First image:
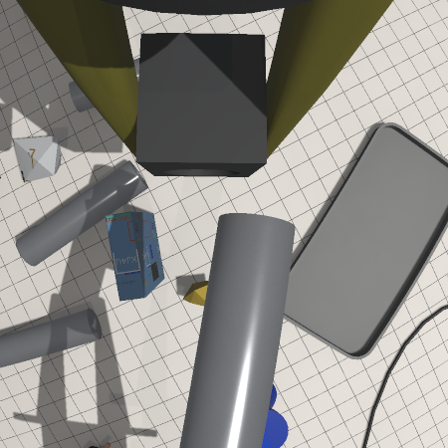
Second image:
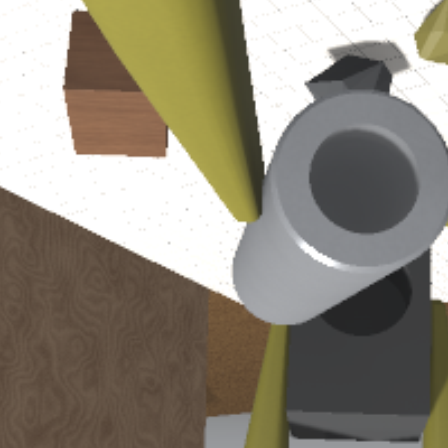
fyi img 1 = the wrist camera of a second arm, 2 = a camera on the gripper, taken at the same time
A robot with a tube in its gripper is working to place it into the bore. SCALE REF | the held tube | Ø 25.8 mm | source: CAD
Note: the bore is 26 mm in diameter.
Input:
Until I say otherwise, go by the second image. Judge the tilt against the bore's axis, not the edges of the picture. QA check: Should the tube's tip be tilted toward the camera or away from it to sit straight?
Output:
The tip should be tilted 13° toward the camera.

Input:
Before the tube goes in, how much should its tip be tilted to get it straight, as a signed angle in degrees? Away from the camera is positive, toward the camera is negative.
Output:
-13°

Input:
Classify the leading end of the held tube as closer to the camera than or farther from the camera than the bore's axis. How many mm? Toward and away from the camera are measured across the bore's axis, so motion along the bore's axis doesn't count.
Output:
1.1 mm closer

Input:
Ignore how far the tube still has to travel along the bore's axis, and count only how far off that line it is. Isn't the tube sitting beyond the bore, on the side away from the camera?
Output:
No

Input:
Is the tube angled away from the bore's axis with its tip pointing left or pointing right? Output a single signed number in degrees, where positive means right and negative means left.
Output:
-8

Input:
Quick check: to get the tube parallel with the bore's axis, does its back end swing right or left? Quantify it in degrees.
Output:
8° left

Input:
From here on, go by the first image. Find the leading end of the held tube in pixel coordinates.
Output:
(256, 223)

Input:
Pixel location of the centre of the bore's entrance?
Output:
(201, 172)

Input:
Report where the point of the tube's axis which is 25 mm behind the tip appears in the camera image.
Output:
(246, 297)

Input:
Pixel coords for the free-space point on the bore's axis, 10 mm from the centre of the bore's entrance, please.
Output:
(201, 202)

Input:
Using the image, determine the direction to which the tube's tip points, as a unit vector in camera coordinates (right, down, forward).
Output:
[0.16, -0.93, 0.32]

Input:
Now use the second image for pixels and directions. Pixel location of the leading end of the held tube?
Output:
(285, 271)

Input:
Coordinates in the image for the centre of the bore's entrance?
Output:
(361, 287)

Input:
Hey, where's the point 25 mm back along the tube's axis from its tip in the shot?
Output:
(296, 258)

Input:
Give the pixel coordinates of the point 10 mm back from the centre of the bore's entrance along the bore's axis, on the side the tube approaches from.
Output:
(362, 274)

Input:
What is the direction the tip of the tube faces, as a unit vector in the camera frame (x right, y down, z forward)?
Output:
[-0.15, 0.14, 0.98]

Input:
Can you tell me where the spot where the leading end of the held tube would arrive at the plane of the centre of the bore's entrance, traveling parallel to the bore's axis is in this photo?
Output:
(288, 293)

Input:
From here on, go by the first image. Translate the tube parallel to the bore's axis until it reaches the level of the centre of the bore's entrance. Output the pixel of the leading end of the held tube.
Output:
(257, 172)

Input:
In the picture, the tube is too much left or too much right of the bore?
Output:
Too much right

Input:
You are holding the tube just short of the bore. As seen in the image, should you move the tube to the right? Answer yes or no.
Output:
No
